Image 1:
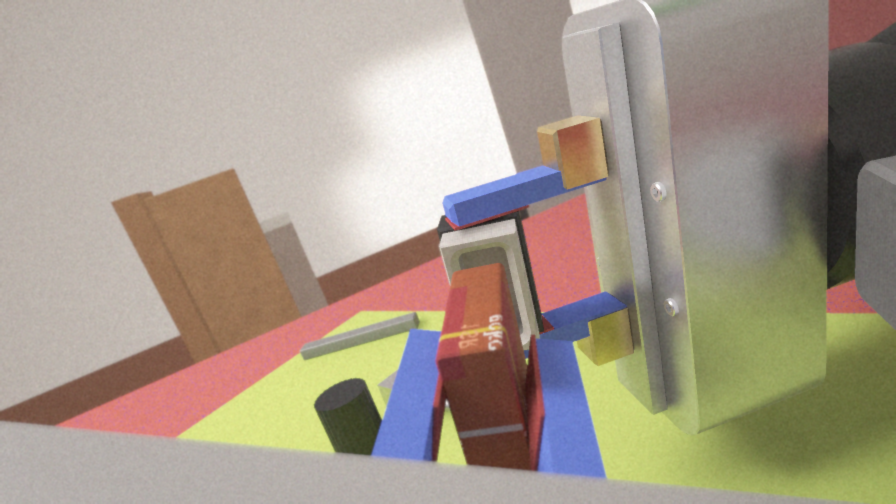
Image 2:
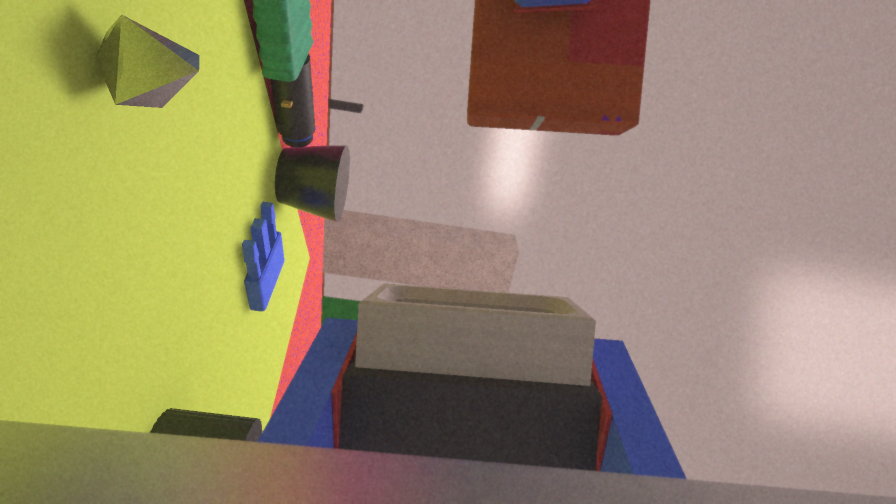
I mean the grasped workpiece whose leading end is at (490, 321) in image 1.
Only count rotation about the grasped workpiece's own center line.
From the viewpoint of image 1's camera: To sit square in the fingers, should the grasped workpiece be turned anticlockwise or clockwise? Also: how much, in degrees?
16° clockwise
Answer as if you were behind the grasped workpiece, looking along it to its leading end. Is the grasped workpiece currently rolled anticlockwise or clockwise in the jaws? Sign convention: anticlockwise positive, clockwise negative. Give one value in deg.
16
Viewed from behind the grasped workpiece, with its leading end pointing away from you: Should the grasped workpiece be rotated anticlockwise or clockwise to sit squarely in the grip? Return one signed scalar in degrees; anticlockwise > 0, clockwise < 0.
-16
